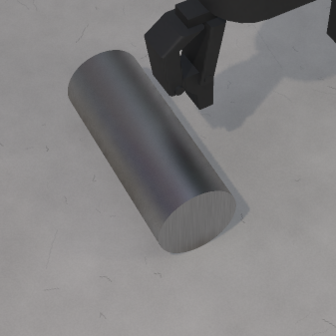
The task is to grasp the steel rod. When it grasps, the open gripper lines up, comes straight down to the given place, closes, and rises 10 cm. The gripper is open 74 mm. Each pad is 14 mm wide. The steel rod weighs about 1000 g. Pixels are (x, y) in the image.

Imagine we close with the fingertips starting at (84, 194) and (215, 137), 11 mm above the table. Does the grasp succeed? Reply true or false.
true
